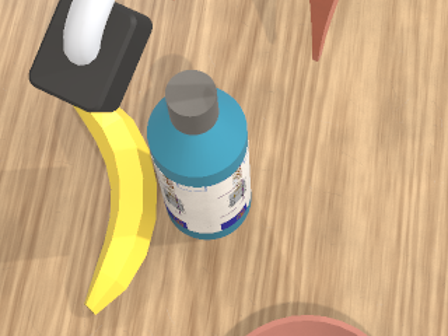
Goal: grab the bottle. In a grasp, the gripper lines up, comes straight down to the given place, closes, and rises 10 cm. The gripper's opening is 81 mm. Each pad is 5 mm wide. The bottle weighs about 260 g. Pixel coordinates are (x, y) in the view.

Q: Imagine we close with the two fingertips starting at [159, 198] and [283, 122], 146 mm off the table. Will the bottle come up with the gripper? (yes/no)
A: no
